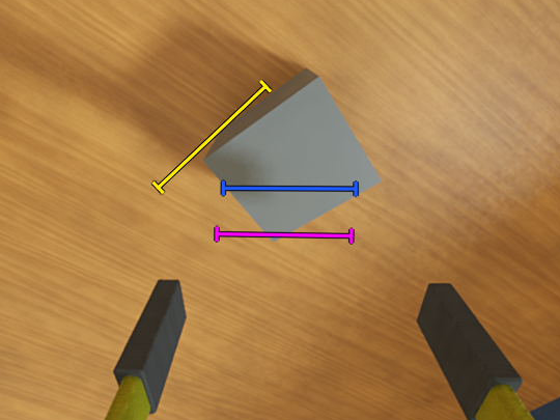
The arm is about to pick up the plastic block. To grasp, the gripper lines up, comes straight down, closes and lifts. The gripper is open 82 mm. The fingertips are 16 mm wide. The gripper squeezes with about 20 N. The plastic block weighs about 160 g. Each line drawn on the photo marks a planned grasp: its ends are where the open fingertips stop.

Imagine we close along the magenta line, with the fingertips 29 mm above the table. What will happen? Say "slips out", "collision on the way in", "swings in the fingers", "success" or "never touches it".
never touches it
